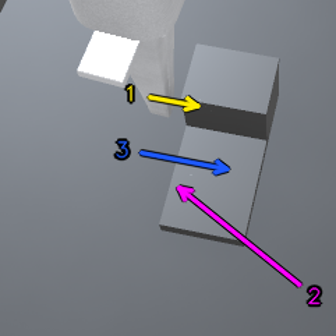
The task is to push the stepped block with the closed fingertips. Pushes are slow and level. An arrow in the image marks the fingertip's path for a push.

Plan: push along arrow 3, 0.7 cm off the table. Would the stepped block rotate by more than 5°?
Yes
